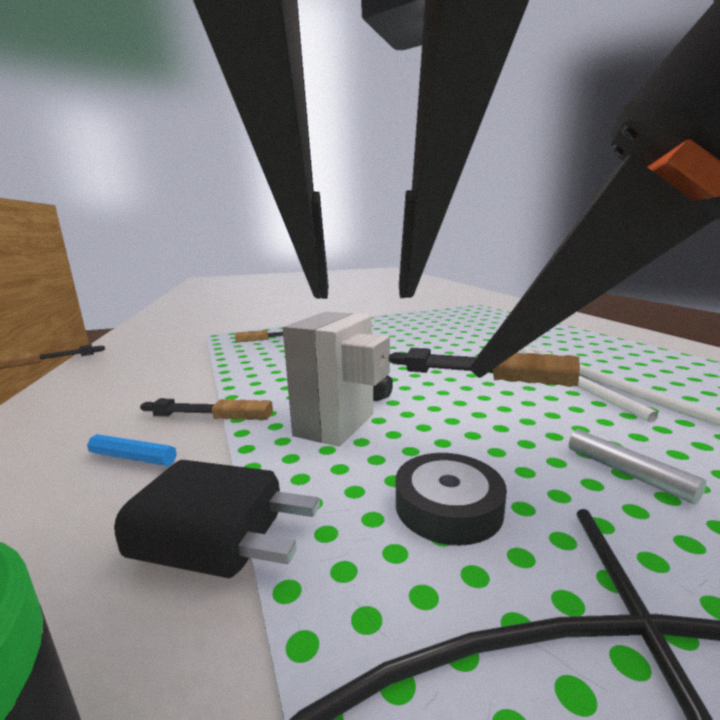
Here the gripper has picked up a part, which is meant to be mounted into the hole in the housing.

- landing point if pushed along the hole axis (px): (384, 357)
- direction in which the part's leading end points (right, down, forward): [-0.90, -0.07, 0.43]

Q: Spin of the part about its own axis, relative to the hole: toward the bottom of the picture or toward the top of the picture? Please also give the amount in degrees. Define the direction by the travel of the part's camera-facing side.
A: Unclear from this view: probably between 0° and 38° down. A closer look or another angle would help.
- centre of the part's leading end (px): (389, 357)

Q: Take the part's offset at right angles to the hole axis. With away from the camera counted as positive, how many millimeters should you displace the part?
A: -2 mm

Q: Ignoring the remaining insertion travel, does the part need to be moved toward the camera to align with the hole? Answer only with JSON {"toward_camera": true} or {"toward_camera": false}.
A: {"toward_camera": true}
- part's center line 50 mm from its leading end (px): (494, 365)
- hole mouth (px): (382, 360)
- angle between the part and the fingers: 49°
